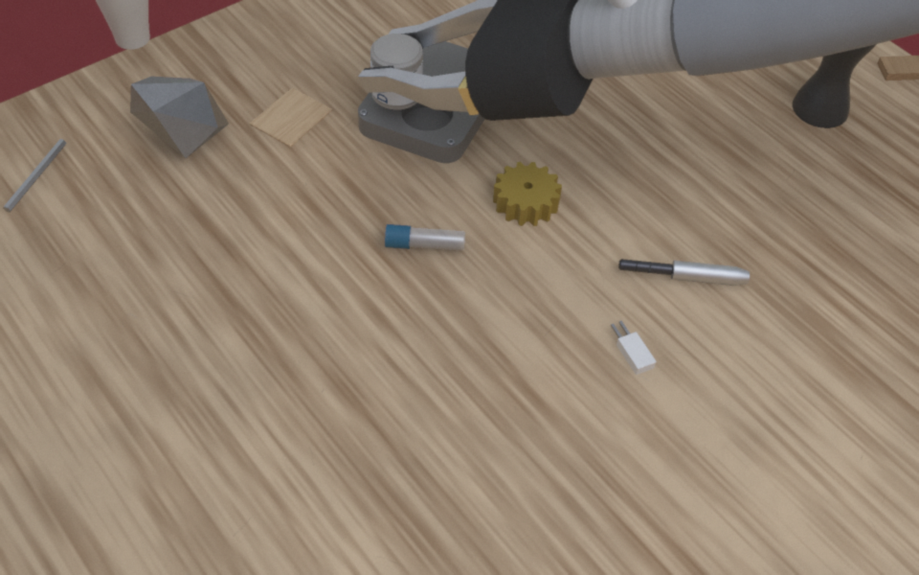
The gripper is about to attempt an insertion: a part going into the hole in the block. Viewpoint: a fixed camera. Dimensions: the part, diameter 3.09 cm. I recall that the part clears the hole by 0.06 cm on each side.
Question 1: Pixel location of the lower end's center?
(396, 94)
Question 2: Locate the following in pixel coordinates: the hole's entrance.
(427, 112)
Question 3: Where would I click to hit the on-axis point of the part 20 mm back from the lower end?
(396, 69)
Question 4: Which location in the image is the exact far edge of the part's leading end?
(397, 79)
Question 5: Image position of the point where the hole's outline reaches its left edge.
(401, 112)
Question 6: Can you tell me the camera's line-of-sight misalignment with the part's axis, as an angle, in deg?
47.8
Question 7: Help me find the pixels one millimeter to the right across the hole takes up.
1.6
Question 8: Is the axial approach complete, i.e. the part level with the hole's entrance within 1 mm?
no
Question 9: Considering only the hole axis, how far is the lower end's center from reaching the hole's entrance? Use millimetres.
5.1 mm
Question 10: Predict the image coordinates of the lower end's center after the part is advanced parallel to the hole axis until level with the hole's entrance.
(396, 100)
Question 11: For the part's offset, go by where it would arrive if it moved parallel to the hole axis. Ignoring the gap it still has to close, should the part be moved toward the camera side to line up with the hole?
Yes
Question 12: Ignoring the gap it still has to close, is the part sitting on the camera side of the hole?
No
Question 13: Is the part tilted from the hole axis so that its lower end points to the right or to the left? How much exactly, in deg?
0.0°
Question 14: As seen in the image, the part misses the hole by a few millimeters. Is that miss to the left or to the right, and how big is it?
To the left, 18.5 mm
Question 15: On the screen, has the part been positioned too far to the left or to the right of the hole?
It has been positioned too far to the left.
